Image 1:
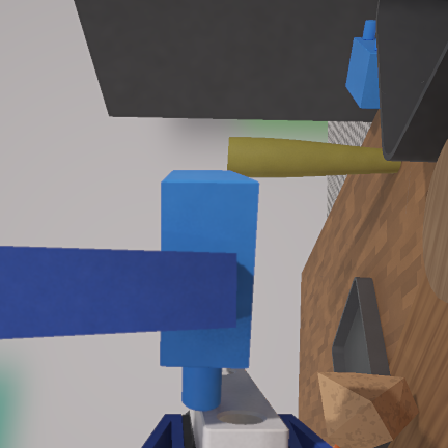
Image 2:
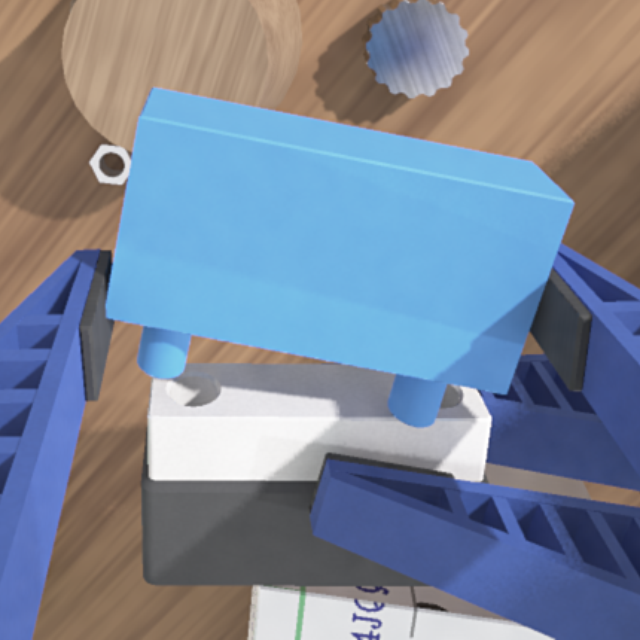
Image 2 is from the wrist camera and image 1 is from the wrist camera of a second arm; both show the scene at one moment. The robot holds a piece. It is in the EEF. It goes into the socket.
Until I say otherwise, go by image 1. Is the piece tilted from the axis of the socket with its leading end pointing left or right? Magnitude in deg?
1 degree left
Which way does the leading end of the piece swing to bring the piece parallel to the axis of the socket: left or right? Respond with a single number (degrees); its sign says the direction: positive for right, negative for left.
1
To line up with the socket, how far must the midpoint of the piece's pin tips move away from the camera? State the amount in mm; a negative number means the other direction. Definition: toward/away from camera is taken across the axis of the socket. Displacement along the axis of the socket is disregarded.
-5.9
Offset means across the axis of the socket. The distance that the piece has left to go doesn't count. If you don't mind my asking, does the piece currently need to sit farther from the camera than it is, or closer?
closer
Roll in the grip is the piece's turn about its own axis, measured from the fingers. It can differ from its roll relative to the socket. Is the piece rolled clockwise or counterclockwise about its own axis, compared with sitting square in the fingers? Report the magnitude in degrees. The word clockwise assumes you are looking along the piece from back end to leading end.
2 degrees clockwise
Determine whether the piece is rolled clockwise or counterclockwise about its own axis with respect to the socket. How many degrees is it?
2 degrees clockwise
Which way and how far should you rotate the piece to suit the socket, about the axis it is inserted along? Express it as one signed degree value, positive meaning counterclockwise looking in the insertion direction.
+2°
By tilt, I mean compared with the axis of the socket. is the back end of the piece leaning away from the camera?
no
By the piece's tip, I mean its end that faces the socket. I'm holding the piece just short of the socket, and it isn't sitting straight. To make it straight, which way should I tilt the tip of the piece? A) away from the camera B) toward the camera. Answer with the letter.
B
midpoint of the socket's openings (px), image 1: (228, 390)
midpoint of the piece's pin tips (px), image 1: (199, 364)
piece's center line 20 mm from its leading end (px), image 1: (201, 292)
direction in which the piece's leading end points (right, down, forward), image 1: [-0.01, 0.96, 0.29]
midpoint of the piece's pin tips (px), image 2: (285, 389)
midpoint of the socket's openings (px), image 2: (314, 389)
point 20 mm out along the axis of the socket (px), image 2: (319, 299)
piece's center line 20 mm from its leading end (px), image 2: (310, 295)
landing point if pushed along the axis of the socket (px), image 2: (284, 413)
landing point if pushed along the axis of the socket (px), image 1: (199, 384)
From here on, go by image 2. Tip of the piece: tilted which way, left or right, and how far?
10° to the left
